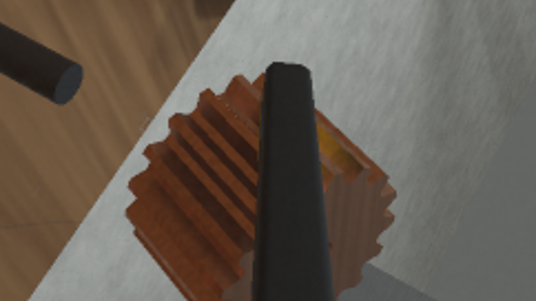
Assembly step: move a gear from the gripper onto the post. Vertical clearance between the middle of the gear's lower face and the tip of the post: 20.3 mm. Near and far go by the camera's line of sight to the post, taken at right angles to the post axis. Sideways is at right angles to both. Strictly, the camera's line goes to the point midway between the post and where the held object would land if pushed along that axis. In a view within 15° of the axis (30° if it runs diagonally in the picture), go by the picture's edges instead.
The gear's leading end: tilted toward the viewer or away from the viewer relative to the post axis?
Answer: Away
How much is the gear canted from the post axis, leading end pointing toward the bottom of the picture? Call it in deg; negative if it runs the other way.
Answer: -15
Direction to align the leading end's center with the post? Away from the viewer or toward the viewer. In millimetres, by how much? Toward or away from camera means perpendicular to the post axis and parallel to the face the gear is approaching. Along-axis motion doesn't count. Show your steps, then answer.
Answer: Leading end at (215, 160), post at (69, 84)
Gap along the axis ≈ 20.3 mm
Pushed straight on, it lands at (69, 81)
Its miss has a component of 1.5 px toward the viewer
Scale that way ≈ 4.15 px/mm
Offset = 1.5 / 4.15 = 0.4 mm
Final answer: Away, 0.4 mm
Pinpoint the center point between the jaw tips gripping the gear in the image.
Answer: (266, 192)
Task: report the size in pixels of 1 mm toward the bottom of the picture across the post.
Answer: 9.0
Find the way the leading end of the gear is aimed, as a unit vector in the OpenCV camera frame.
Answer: [-0.60, -0.46, 0.65]
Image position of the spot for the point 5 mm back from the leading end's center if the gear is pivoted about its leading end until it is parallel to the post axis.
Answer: (255, 181)
